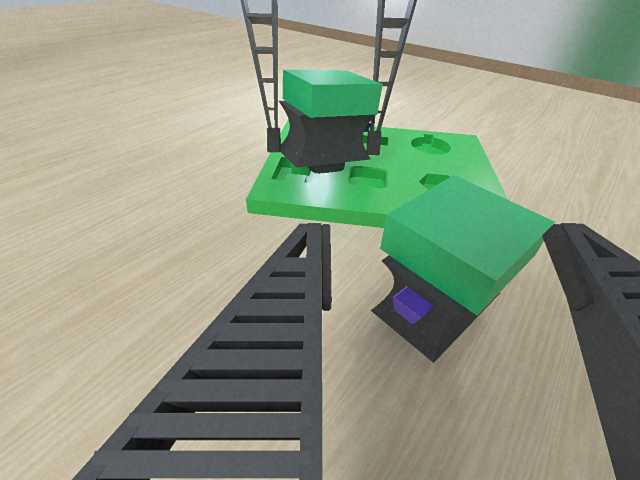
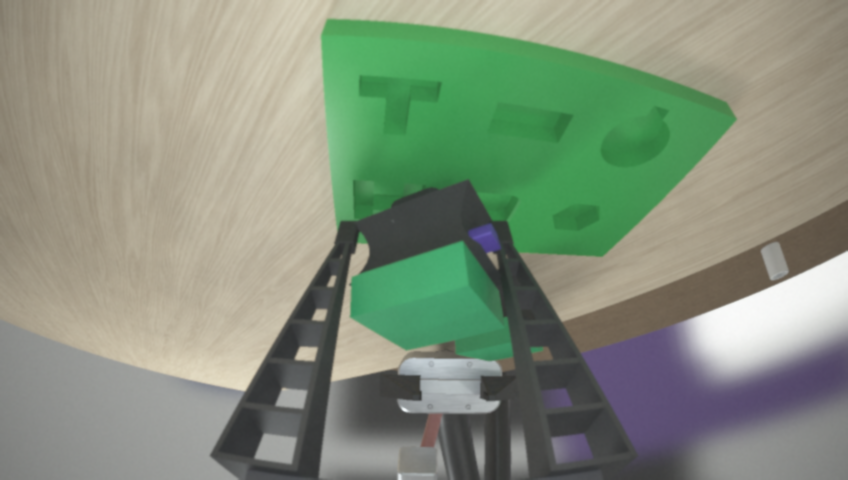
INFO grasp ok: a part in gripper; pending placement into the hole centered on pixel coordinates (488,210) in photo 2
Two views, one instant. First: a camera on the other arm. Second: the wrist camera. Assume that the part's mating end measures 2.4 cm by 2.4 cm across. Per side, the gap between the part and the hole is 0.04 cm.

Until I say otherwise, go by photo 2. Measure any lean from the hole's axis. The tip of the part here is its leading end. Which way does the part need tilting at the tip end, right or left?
Right
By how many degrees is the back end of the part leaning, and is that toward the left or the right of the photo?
4°, toward the right.
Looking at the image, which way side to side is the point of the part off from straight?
Left
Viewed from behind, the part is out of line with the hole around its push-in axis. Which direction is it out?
Counterclockwise
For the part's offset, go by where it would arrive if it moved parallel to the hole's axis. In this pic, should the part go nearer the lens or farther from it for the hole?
Farther
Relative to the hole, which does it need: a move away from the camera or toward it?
away
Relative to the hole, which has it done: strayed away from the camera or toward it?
toward
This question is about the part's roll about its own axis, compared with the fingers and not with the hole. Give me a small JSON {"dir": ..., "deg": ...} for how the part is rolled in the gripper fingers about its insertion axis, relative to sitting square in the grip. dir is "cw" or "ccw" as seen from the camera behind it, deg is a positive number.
{"dir": "ccw", "deg": 26}
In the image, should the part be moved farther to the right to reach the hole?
Yes
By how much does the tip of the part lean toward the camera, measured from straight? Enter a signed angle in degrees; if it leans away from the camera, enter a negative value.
-6°
